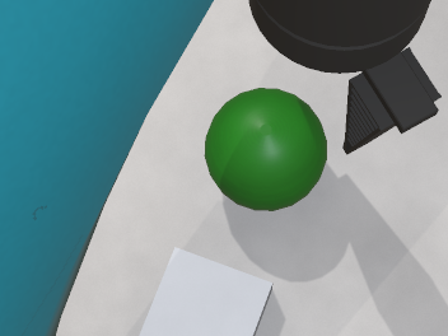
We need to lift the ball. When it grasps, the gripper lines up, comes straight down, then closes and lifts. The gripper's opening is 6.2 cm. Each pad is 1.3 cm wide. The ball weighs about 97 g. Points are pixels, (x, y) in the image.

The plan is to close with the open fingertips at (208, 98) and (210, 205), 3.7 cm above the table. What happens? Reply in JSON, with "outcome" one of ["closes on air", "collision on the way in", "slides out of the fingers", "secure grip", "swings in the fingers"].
{"outcome": "slides out of the fingers"}
